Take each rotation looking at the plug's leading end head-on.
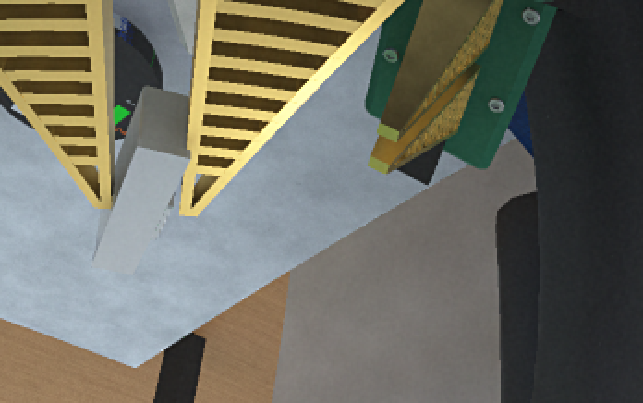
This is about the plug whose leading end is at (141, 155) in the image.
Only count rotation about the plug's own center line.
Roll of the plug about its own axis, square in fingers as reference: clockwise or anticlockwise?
anticlockwise
